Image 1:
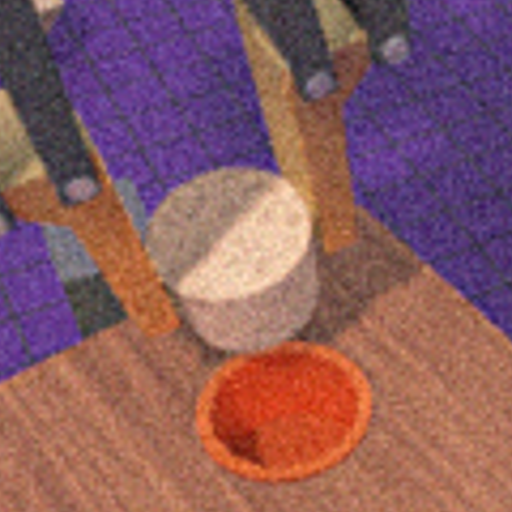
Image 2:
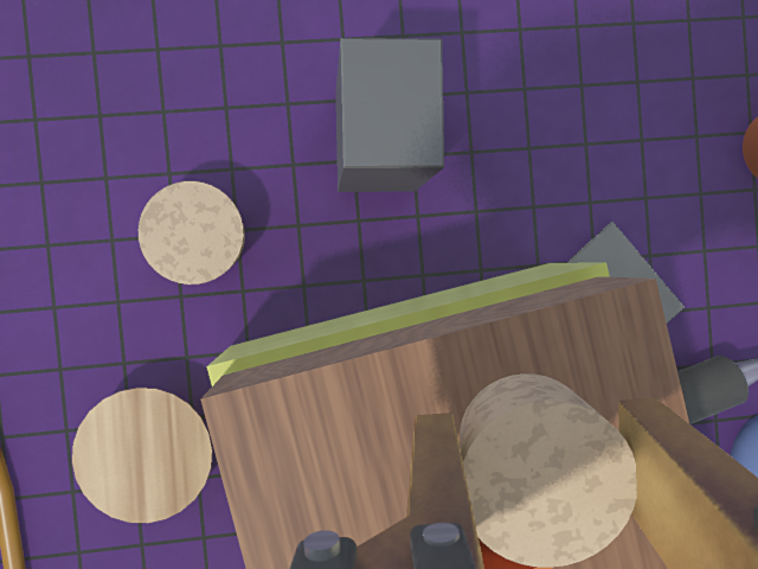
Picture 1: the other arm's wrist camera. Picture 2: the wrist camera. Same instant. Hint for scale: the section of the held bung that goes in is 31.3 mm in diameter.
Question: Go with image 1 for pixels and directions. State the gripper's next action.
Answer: Tilt the held bung's back end 5° to the right and 9° further from the camera, pivoting on its leading end. Move the held bung 2.6 mm to the right and 22.0 mm nearer to the camera. Then guide it straight in.
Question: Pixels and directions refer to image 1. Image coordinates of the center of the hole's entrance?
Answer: (284, 406)
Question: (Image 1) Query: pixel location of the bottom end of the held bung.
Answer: (251, 294)
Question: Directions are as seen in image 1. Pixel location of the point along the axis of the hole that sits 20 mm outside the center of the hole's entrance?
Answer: (273, 345)
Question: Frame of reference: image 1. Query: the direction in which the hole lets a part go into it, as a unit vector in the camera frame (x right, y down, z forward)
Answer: [-0.03, 0.66, 0.75]
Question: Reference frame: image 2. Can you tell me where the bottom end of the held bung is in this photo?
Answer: (525, 437)
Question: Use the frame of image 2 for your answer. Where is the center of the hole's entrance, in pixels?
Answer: (502, 513)
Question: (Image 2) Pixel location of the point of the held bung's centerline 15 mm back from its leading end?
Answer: (539, 466)
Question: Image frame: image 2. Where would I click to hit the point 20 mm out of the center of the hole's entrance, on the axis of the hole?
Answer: (527, 548)
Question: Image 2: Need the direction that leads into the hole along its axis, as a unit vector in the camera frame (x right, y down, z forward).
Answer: [-0.09, -0.03, 1.00]
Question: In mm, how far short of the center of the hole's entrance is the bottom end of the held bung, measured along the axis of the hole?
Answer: 13.4 mm
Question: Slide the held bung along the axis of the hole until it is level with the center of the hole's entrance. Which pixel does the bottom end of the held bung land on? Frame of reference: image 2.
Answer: (508, 422)
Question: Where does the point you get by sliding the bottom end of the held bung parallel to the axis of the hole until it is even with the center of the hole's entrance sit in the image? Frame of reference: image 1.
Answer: (259, 335)
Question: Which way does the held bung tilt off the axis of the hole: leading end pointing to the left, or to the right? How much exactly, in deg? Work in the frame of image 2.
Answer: Right, 7°
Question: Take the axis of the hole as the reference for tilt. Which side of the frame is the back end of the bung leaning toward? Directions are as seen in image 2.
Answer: Left
